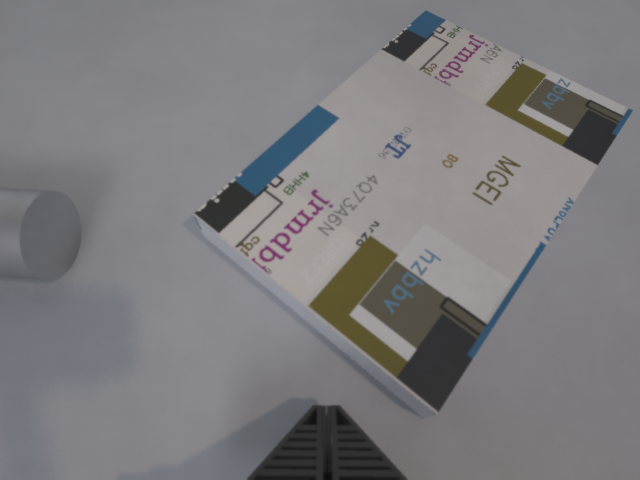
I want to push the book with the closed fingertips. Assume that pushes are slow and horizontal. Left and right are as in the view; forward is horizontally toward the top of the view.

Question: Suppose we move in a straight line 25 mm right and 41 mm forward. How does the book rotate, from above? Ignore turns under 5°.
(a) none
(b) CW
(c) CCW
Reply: a
